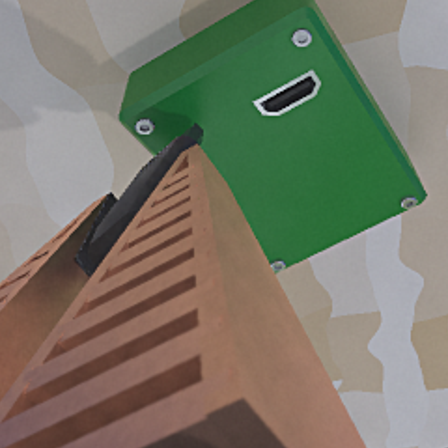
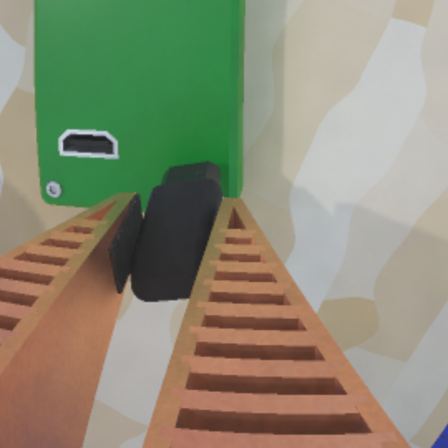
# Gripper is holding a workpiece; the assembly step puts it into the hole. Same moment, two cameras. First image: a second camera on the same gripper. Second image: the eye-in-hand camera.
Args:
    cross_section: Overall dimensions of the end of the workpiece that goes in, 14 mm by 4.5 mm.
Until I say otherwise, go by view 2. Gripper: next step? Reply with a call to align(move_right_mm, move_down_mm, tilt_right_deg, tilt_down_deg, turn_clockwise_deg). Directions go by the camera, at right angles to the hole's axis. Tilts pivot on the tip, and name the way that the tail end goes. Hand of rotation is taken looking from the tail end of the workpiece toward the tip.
align(-27.8, -5.4, -1, -19, 12)
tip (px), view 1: (182, 146)
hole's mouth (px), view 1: (289, 96)
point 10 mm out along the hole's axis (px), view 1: (295, 121)
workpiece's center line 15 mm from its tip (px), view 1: (163, 175)
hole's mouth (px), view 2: (87, 143)
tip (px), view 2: (191, 170)
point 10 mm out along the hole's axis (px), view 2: (73, 152)
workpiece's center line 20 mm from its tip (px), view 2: (180, 224)
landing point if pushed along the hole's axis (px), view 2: (194, 166)
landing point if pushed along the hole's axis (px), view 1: (182, 136)

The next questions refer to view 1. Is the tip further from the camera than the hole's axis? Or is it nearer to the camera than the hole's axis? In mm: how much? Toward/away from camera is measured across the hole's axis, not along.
9.8 mm further

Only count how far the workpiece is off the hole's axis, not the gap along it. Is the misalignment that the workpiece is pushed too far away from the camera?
Yes
